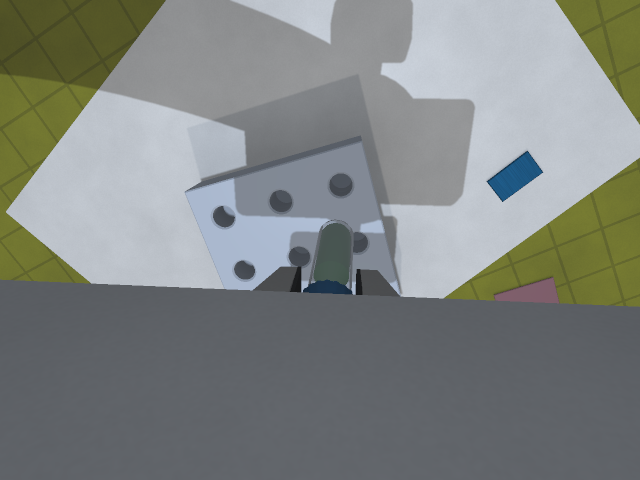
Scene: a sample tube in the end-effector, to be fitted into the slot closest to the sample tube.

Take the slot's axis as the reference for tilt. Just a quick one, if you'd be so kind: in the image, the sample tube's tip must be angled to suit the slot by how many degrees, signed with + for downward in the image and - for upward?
+8°
